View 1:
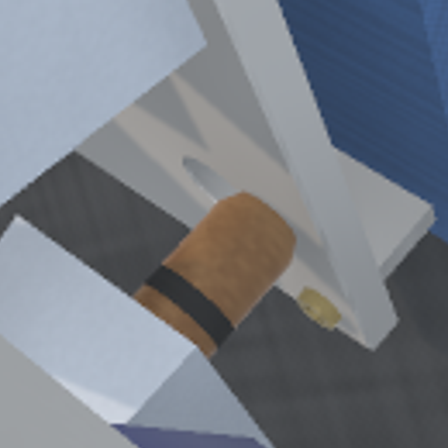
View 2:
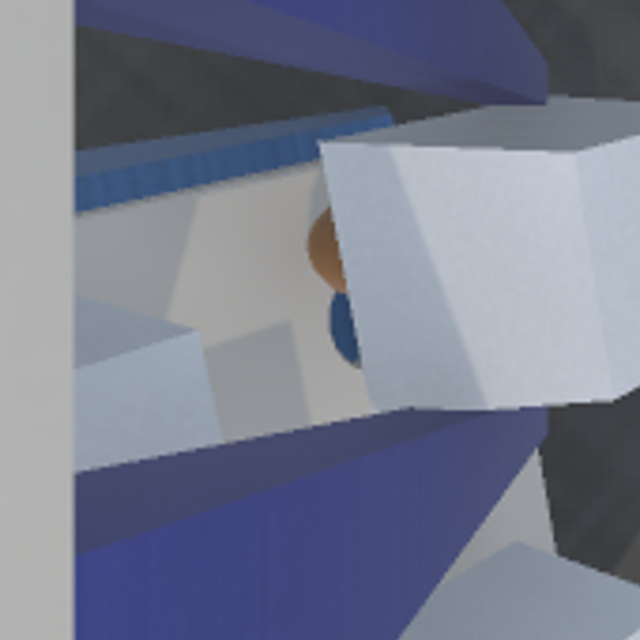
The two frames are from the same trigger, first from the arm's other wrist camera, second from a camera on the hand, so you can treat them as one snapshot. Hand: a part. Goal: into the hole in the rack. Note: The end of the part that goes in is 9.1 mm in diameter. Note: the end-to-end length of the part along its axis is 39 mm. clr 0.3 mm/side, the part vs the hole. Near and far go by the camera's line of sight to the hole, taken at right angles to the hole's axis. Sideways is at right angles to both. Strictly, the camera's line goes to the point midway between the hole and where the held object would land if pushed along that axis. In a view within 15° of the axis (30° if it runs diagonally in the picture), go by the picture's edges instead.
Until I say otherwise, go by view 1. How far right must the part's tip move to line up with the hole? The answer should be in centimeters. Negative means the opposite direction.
-0.49
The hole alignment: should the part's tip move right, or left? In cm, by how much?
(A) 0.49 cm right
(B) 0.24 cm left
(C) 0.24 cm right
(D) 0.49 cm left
D
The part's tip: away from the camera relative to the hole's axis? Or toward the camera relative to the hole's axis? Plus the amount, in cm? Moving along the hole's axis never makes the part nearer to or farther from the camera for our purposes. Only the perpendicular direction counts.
0.62 cm toward
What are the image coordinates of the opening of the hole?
[221, 193]
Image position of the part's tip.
[268, 217]
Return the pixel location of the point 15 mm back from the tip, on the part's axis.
[164, 335]
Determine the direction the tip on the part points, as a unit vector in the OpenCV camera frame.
[0.63, -0.75, 0.20]
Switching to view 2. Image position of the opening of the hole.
[373, 317]
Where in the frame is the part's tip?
[338, 245]
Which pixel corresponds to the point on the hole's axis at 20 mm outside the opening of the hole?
[527, 323]
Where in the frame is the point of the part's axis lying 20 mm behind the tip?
[496, 245]
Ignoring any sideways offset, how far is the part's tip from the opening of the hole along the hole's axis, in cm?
0.02 cm
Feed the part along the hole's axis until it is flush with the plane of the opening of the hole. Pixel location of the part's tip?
[337, 245]
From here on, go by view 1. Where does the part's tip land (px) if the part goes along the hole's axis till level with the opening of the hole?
[269, 216]
